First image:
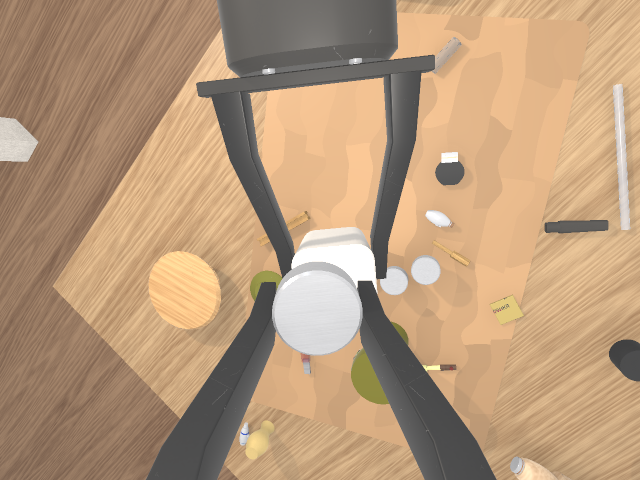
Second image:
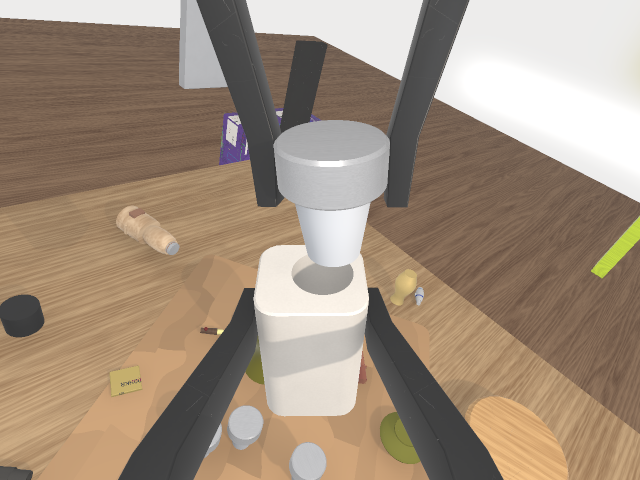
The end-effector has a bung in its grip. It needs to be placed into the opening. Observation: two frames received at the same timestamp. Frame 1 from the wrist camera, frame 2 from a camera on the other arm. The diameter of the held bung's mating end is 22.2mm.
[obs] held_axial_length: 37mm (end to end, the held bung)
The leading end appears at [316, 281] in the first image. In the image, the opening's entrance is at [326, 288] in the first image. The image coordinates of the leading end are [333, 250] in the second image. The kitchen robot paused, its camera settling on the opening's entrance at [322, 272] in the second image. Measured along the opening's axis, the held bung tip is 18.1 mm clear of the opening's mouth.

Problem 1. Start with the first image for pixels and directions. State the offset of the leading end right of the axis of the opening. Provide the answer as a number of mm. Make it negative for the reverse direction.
-4.9
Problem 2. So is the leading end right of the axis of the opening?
no
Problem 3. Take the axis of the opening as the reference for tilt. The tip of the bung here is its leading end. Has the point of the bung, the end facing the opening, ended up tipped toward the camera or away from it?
Toward the camera
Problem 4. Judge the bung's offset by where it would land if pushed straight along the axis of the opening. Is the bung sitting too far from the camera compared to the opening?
No
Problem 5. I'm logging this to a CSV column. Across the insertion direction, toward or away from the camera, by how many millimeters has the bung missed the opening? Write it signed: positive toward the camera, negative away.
8.0
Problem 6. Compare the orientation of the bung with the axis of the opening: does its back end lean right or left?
right
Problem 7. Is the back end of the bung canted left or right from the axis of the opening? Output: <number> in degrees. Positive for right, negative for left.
3
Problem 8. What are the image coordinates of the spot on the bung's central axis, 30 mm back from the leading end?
[317, 307]
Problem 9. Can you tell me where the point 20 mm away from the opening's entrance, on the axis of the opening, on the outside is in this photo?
[325, 301]
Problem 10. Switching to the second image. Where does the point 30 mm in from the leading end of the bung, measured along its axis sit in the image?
[331, 163]
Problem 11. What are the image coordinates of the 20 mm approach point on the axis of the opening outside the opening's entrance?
[323, 228]
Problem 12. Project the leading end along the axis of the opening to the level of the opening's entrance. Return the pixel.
[331, 289]
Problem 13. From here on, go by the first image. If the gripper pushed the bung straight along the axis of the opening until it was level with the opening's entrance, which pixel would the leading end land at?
[318, 271]
